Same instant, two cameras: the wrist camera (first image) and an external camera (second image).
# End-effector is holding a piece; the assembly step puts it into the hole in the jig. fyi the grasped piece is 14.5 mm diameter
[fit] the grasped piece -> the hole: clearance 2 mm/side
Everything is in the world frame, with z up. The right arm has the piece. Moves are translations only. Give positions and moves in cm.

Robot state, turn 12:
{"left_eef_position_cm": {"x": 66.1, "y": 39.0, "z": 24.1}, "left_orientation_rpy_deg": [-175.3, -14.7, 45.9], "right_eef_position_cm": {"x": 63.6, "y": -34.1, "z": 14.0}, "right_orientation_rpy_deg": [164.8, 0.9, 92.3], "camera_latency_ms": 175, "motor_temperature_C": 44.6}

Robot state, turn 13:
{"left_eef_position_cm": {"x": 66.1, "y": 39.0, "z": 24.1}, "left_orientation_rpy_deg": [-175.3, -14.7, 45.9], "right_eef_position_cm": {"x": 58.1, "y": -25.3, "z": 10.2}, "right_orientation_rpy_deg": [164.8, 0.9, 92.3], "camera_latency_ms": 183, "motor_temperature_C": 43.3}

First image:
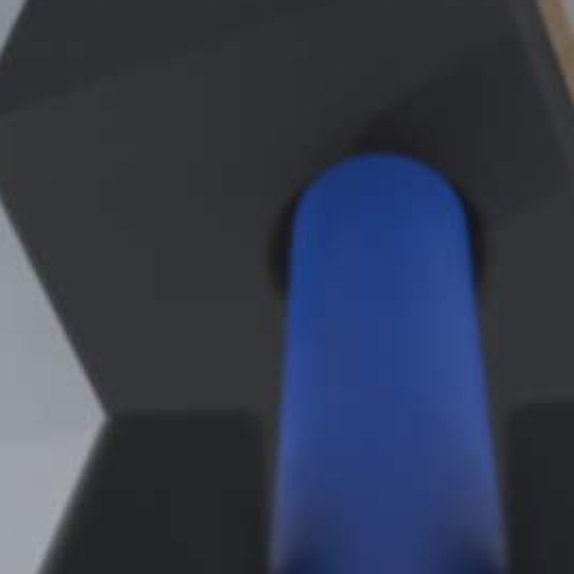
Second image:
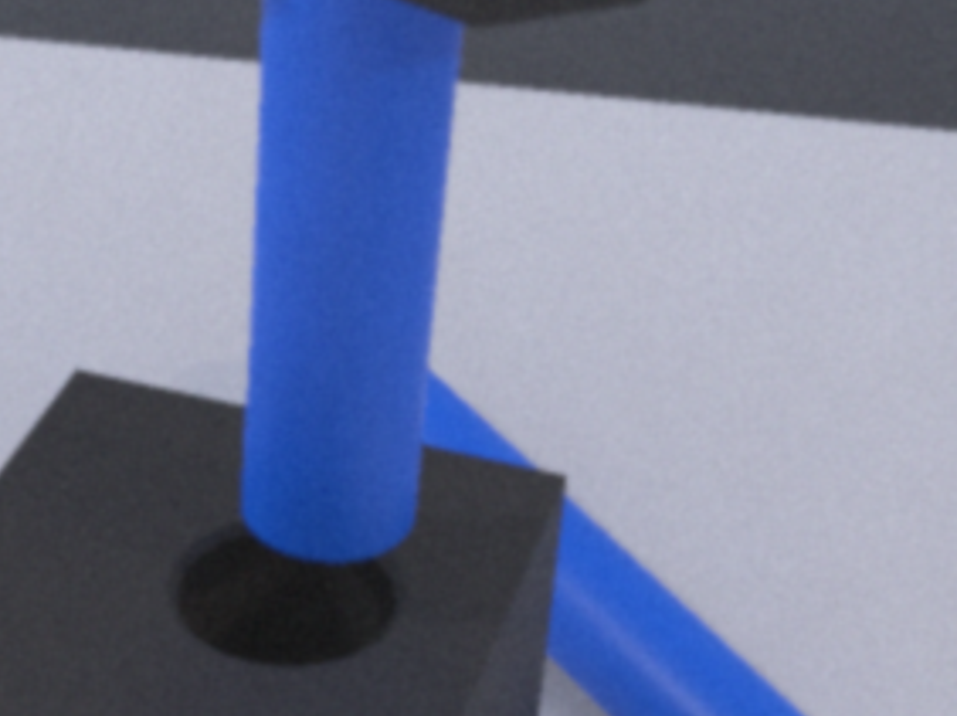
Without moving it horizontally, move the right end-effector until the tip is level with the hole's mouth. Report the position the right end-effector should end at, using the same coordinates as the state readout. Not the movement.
{"x": 58.1, "y": -25.3, "z": 9.7}

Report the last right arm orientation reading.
[164.8, 0.9, 92.3]

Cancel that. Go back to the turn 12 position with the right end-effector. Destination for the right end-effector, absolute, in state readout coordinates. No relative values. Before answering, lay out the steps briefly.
Now at {"x": 58.1, "y": -25.3, "z": 10.2}
Move by {"x": 5.5, "y": -8.8, "z": 3.8}
x: 58.1 + 5.5 = 63.6
y: -25.3 - 8.8 = -34.1
z: 10.2 + 3.8 = 14.0
=> {"x": 63.6, "y": -34.1, "z": 14.0}
